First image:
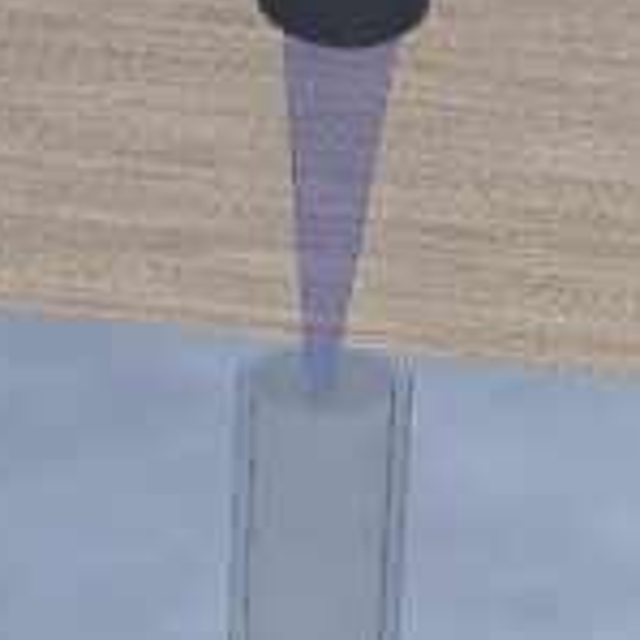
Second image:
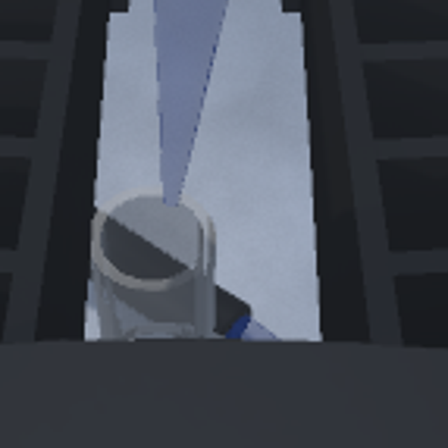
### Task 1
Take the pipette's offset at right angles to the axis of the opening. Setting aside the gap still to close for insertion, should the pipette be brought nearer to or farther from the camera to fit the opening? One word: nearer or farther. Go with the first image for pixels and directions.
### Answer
farther
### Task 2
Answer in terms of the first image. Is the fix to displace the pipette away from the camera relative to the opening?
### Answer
Yes
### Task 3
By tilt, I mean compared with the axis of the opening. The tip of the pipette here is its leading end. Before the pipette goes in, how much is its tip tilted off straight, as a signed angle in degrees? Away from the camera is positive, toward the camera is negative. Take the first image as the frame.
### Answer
+15°
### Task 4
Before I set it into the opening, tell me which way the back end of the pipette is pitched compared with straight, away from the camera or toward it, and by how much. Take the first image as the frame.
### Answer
Toward the camera by 15°
